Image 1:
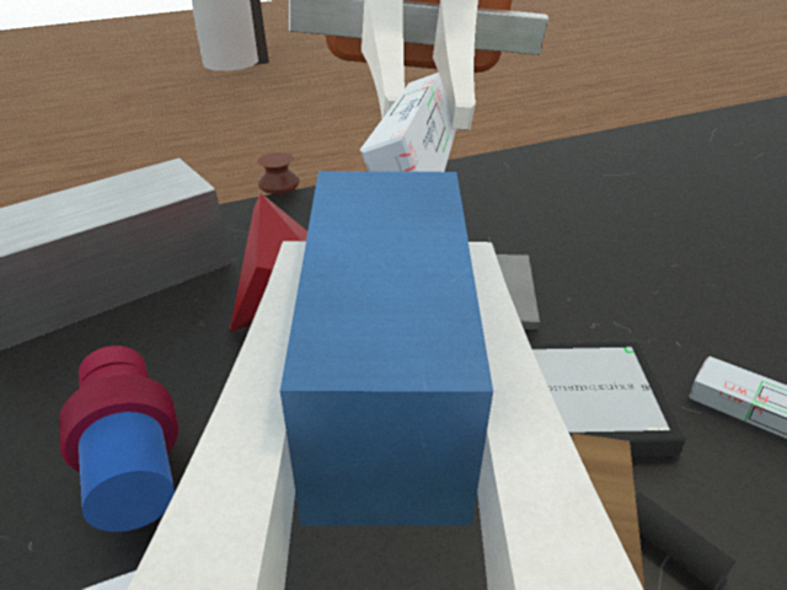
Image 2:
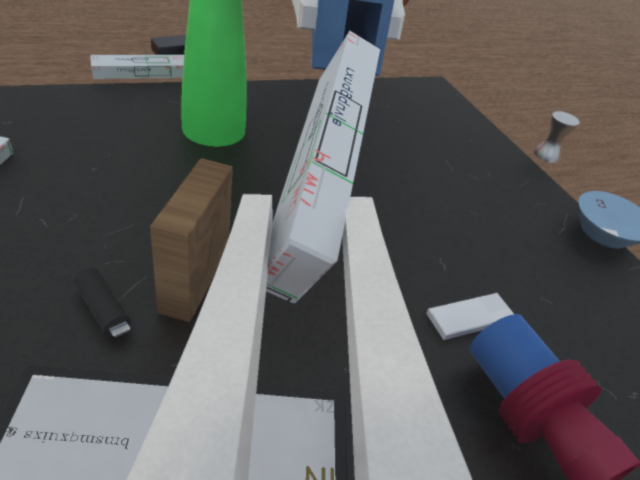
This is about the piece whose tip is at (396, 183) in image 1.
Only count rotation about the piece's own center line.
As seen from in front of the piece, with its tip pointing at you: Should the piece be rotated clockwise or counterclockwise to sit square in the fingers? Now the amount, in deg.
Clockwise, 26°
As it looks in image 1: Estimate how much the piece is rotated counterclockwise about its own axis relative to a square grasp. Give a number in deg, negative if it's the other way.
26
